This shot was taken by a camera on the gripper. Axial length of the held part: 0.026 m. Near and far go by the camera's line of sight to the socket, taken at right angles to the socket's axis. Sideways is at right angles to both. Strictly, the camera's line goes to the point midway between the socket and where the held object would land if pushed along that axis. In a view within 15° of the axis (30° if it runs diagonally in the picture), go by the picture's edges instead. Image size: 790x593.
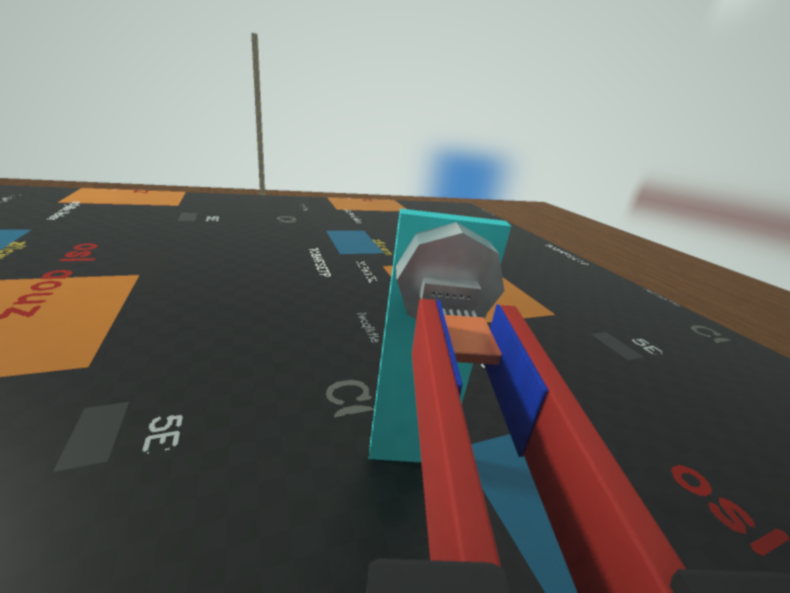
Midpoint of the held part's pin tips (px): [454, 310]
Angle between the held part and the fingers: 1.0°
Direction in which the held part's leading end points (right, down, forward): [-0.03, -0.47, 0.88]
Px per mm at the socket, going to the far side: 2.5
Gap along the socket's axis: 8 mm
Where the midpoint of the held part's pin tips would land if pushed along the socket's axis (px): [450, 299]
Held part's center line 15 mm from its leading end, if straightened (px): [462, 335]
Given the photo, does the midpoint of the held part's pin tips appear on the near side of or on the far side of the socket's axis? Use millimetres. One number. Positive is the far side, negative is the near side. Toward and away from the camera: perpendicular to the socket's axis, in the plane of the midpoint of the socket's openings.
1
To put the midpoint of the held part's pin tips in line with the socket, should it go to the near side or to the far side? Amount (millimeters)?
1 mm to the near side
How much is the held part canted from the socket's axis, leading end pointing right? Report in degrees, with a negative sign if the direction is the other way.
-0.5
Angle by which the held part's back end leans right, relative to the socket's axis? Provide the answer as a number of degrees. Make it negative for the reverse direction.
0.5
